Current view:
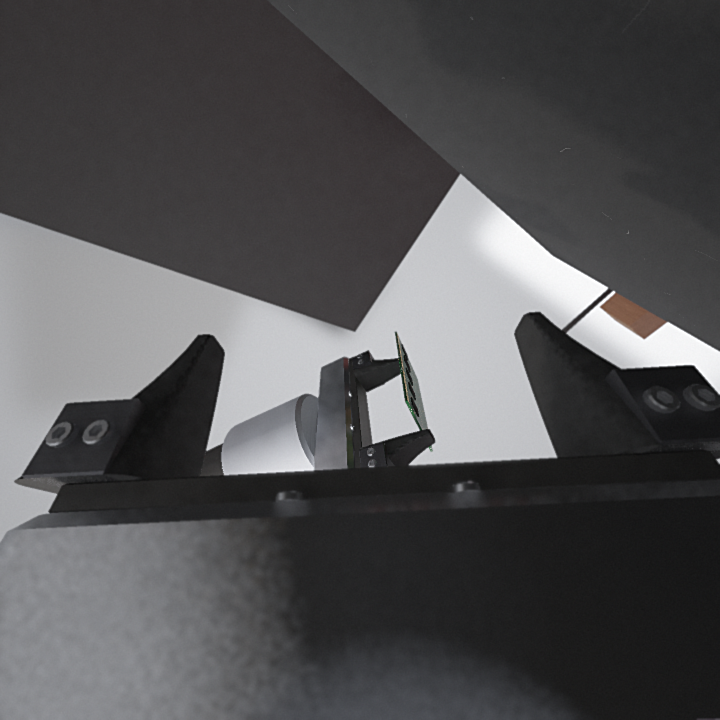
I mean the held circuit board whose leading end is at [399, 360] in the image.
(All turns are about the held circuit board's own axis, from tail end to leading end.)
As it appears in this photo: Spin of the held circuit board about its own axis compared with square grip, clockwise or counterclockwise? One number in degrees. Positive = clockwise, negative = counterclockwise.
5.0
